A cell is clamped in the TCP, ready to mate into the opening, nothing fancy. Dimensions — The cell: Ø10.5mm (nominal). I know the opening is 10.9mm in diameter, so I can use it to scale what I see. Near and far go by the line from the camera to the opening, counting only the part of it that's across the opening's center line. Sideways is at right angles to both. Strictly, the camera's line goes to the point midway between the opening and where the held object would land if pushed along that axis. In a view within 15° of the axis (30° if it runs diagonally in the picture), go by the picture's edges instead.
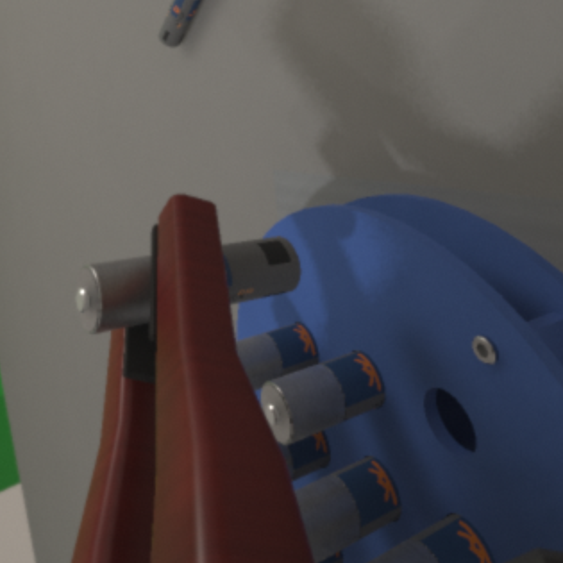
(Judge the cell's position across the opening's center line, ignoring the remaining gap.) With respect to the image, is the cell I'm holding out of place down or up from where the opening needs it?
up

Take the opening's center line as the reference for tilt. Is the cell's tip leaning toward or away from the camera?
It's leaning away from the camera.

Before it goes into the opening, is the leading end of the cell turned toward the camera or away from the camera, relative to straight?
away

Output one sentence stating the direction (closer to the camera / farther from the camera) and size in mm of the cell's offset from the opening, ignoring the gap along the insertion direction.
The cell is 2.4 mm farther from the camera.

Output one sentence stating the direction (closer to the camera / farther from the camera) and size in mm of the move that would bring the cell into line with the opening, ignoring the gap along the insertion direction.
Move it 2.4 mm closer to the camera.
